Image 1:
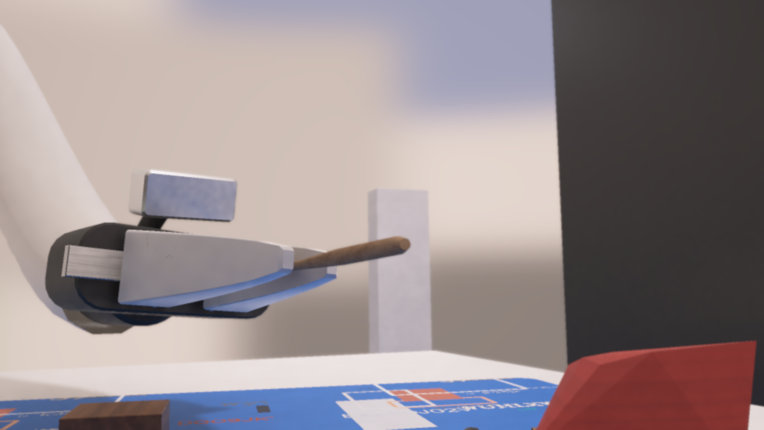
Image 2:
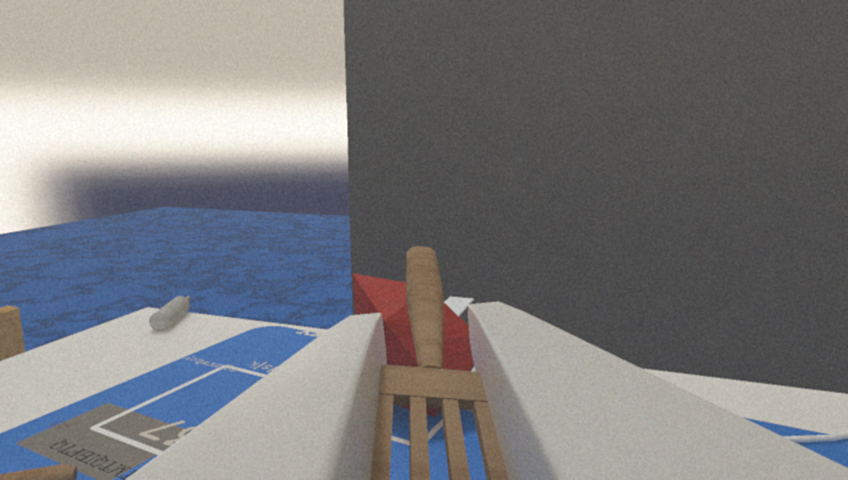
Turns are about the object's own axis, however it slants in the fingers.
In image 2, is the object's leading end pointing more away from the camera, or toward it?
away
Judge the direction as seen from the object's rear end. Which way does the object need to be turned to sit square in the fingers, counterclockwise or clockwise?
counterclockwise
